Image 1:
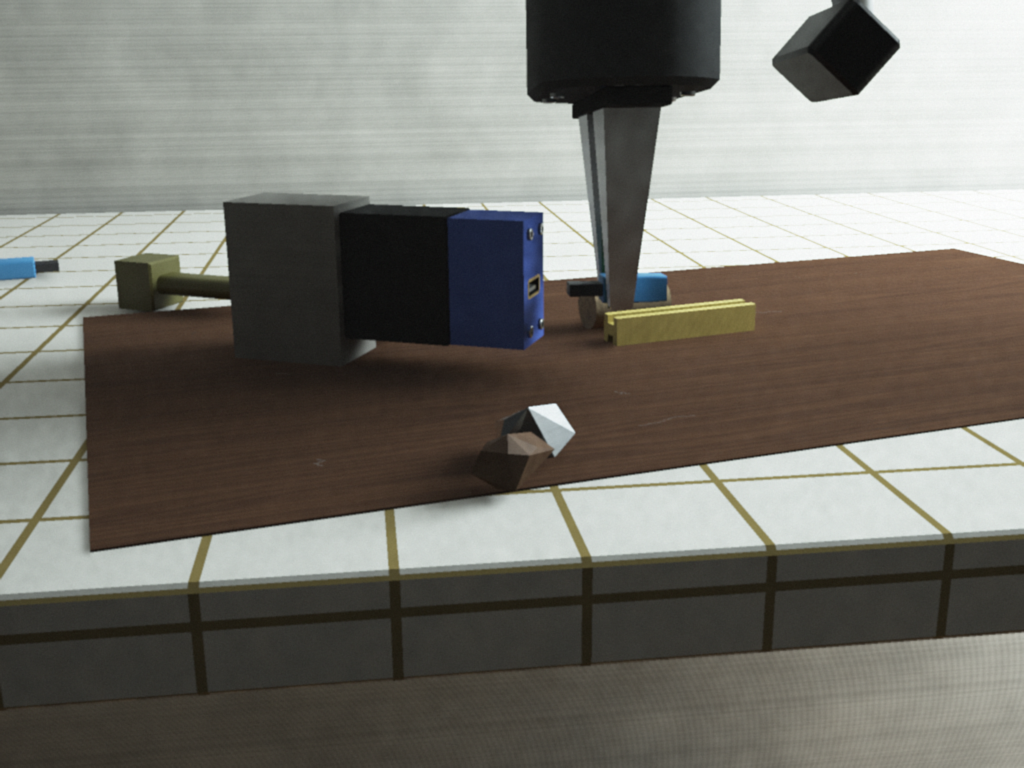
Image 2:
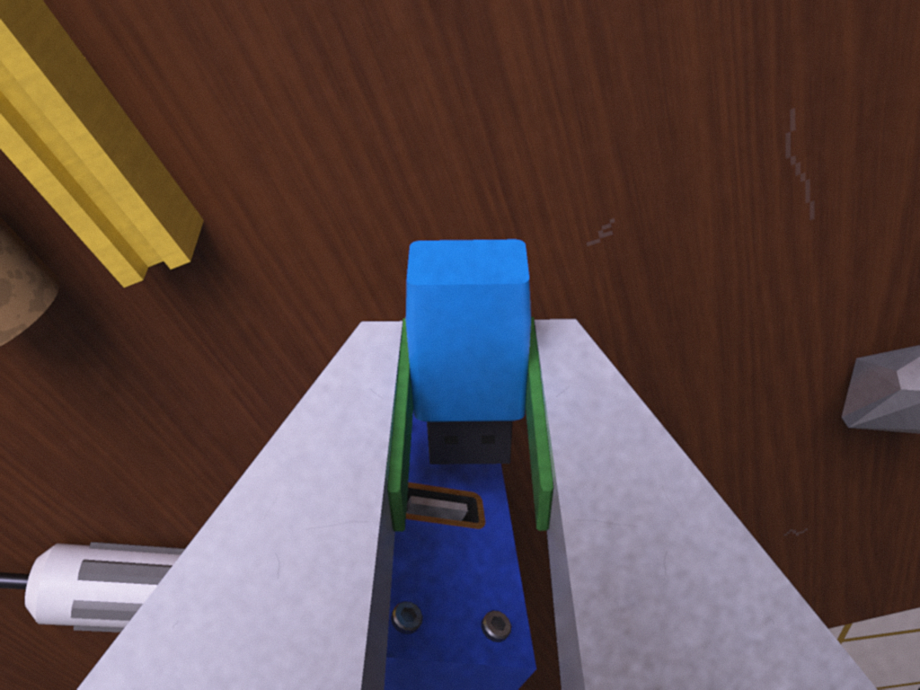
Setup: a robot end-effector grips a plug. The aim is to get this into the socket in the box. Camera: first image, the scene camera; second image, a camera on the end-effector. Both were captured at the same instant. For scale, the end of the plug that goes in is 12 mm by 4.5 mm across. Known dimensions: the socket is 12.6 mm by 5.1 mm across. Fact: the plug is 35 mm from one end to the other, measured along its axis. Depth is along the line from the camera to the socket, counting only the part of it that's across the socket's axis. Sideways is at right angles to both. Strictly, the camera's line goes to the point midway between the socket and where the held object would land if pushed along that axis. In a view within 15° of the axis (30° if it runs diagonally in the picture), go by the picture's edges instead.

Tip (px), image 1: [567, 289]
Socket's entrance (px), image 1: [533, 286]
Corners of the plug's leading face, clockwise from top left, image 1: [566, 281], [569, 284], [569, 297], [566, 293]
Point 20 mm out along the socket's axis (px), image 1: [586, 289]
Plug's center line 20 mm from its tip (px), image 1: [622, 287]
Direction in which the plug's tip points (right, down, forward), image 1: [-1.00, 0.03, -0.05]
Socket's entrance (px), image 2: [441, 505]
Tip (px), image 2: [469, 453]
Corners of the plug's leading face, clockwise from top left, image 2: [430, 442], [509, 441], [510, 464], [429, 465]
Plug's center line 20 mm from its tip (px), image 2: [468, 354]
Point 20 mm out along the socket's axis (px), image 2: [487, 423]
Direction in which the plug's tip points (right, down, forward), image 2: [0.02, 0.75, 0.67]
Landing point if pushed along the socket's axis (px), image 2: [441, 504]
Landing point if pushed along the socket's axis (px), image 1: [533, 287]
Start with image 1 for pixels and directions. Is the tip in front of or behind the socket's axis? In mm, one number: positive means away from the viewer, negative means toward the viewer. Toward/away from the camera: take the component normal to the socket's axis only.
0
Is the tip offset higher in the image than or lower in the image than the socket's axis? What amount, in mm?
0 mm
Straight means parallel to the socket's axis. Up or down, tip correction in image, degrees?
Up 4°
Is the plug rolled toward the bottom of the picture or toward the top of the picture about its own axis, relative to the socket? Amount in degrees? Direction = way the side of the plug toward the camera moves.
5° up
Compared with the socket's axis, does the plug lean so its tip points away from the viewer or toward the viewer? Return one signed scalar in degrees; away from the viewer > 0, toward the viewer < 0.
-21
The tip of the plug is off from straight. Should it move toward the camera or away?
away
